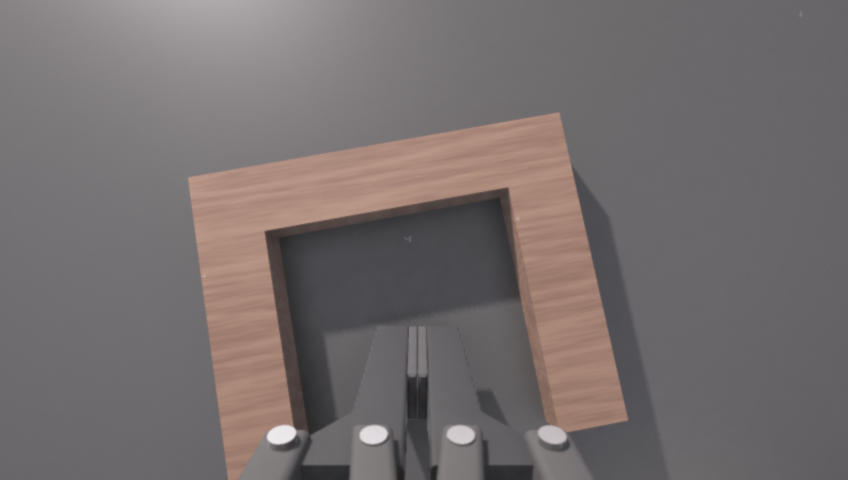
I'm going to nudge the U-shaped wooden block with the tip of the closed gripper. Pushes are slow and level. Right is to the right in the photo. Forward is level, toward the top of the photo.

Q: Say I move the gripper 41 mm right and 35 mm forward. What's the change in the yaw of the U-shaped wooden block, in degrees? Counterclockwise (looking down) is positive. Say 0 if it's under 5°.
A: 16

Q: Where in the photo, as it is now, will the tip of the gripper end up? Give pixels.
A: [576, 210]
